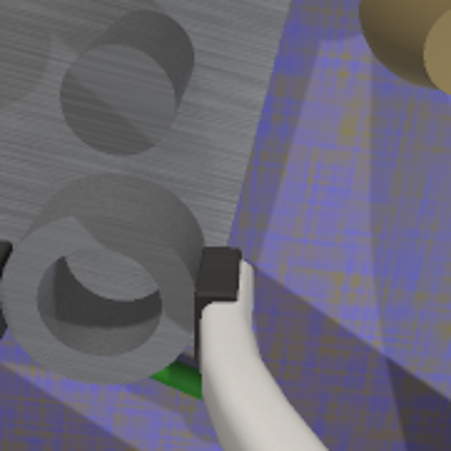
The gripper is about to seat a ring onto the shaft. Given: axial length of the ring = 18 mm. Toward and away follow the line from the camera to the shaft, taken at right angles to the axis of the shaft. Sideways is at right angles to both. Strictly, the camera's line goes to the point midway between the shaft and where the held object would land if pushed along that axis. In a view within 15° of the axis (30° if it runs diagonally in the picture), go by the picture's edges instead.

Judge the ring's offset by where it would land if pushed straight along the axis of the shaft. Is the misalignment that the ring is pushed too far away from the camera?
Yes
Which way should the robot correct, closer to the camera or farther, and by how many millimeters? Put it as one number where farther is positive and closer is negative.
-26.3 mm
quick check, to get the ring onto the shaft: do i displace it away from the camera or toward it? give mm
toward the camera, 26.3 mm
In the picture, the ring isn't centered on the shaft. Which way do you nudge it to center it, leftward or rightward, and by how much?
Leftward, 12.3 mm
